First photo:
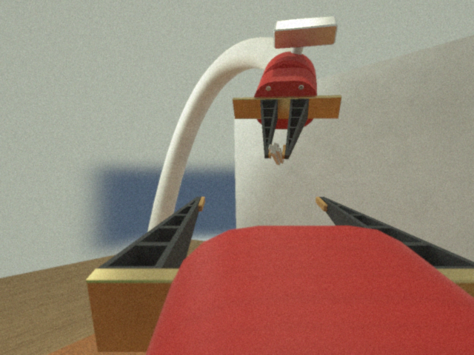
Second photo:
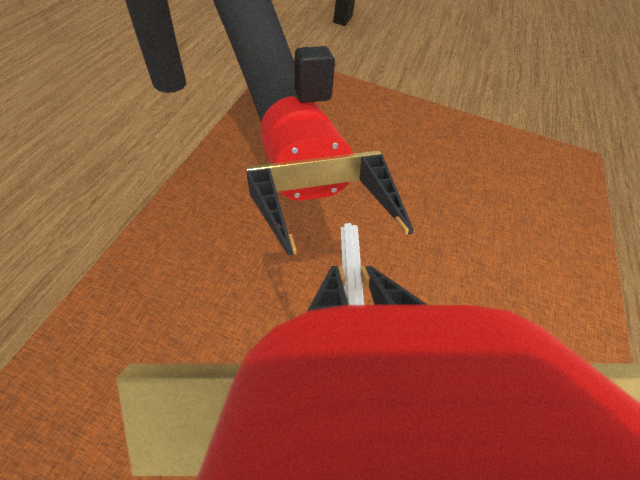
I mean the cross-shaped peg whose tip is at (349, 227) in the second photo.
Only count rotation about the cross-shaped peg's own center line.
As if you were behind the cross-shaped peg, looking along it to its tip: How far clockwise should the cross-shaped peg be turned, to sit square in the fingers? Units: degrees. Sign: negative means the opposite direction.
17
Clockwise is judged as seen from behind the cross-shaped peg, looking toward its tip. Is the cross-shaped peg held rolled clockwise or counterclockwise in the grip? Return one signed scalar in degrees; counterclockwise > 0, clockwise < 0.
17
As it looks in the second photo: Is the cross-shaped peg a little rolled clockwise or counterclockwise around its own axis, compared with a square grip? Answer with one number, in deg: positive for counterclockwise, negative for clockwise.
17
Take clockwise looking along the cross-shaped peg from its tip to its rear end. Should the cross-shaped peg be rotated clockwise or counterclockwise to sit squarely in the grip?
Counterclockwise
